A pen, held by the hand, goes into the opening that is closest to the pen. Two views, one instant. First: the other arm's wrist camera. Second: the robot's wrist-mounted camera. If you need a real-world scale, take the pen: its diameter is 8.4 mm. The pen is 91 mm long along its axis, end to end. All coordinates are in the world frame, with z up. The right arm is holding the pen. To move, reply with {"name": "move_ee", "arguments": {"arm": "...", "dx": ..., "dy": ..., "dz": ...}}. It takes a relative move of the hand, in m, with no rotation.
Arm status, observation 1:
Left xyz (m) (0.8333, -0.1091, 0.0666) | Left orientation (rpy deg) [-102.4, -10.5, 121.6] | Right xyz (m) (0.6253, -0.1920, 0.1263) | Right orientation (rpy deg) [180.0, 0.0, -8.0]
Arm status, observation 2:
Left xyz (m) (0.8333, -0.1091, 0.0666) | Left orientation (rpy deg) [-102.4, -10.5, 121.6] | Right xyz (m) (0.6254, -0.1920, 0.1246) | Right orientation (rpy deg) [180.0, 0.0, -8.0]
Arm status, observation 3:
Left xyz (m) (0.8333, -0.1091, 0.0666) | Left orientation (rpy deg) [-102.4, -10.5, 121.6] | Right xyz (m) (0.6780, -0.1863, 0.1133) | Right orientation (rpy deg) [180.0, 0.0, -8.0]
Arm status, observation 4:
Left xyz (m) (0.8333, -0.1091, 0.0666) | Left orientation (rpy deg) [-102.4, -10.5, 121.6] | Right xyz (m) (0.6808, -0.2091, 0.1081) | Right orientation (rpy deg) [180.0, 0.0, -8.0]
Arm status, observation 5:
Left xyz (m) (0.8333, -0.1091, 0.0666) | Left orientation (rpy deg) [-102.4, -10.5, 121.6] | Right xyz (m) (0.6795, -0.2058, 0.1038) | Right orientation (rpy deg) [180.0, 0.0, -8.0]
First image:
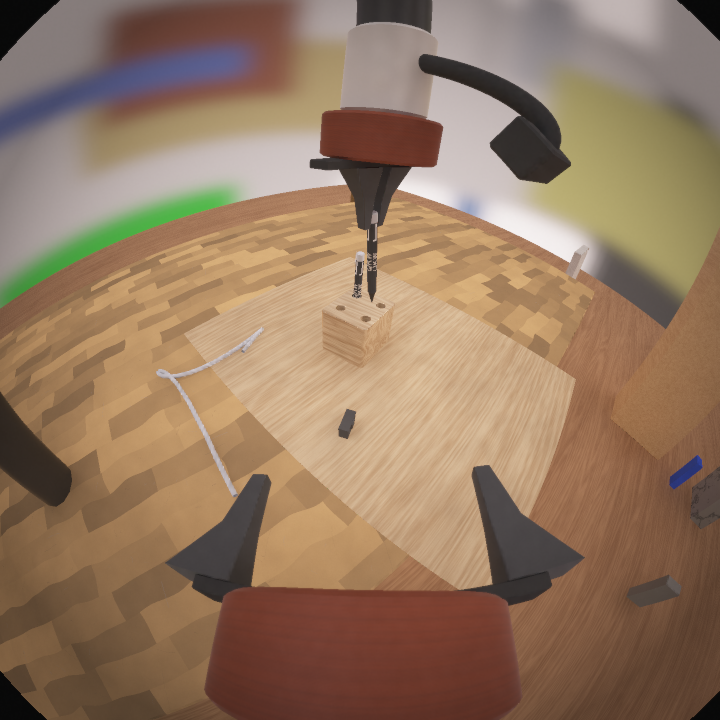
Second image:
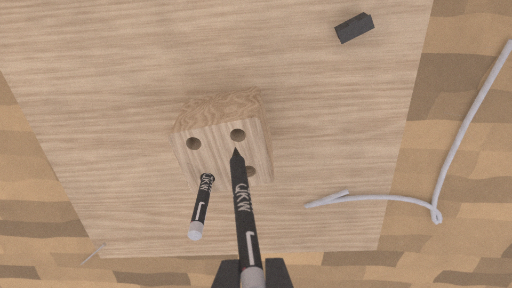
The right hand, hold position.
{"name": "move_ee", "arguments": {"arm": "right", "dx": 0.0000, "dy": 0.0000, "dz": 0.0000}}
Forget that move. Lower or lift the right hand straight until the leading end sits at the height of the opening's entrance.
{"name": "move_ee", "arguments": {"arm": "right", "dx": 0.0000, "dy": 0.0000, "dz": -0.0221}}
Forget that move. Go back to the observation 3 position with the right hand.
{"name": "move_ee", "arguments": {"arm": "right", "dx": -0.0015, "dy": 0.0195, "dz": 0.0095}}
